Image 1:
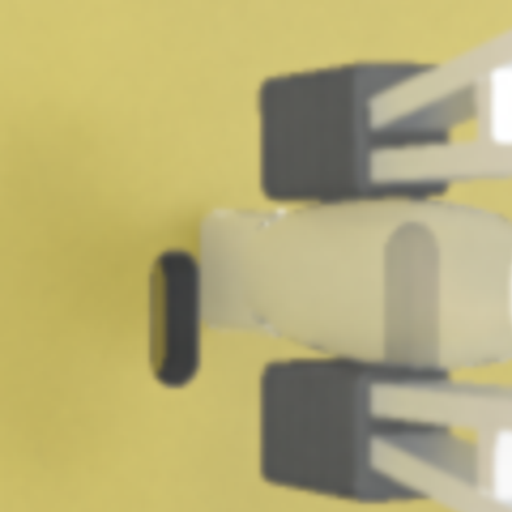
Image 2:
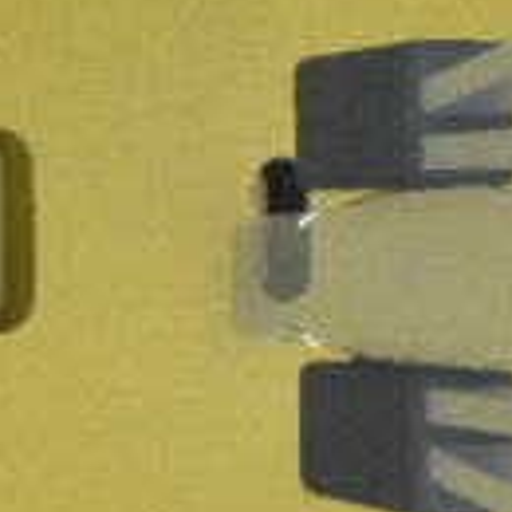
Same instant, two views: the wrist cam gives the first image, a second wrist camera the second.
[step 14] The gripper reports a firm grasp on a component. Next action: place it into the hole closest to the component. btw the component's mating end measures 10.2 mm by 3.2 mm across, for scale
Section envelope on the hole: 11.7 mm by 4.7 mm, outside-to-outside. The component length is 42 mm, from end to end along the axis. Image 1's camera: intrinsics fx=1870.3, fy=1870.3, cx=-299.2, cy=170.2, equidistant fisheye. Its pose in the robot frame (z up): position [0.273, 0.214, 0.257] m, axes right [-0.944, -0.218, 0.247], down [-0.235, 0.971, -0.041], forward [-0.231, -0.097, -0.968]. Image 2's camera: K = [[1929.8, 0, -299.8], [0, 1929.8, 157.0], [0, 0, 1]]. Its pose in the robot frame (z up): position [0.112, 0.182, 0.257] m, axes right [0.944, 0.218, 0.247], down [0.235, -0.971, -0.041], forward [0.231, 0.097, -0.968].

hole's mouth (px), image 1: (175, 318)
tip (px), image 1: (215, 269)
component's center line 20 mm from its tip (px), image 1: (349, 279)
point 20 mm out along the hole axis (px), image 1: (300, 326)
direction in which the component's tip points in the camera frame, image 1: [-0.28, 0.01, 0.96]
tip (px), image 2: (249, 280)
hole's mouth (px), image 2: (283, 229)
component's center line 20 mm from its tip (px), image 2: (388, 278)
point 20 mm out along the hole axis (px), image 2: (432, 228)
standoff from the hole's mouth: 0.7 mm
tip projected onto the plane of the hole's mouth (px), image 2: (245, 280)
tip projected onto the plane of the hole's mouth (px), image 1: (211, 269)

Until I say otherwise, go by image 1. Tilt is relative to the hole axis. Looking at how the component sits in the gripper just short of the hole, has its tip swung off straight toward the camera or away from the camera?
Its tip has swung 2° toward the camera.

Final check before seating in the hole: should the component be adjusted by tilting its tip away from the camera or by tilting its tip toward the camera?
It should be adjusted by tilting its tip 2° away from the camera.

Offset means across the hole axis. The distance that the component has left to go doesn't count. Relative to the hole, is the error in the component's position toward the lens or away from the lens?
Away from the lens

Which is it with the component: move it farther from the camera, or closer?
Move it closer to the camera, 3.3 mm.

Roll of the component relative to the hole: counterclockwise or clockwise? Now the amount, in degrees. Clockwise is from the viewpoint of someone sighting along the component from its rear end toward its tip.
0 degrees

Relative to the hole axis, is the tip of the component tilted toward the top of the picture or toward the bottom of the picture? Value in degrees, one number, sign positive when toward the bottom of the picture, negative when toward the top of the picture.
-2

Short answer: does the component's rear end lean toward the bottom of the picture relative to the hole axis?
yes
